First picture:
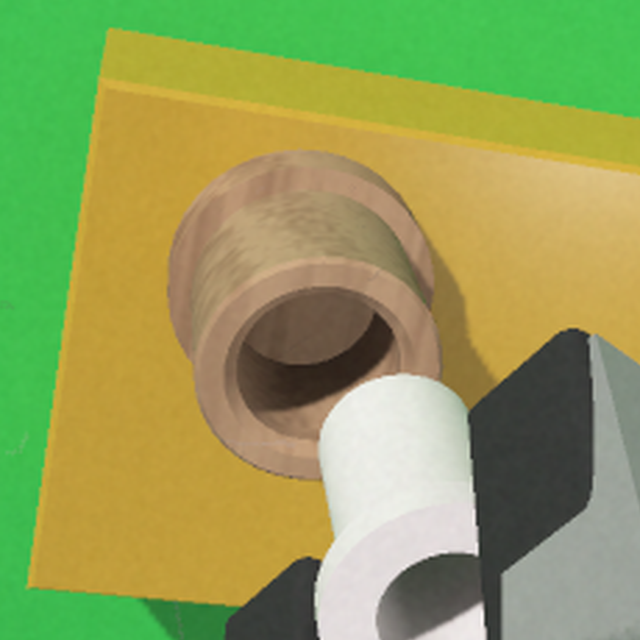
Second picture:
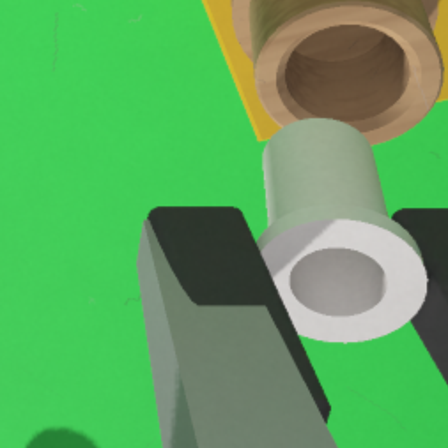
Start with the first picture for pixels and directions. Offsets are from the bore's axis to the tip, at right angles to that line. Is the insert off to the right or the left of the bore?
It's off to the right.

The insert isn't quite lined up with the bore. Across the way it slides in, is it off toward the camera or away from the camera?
toward
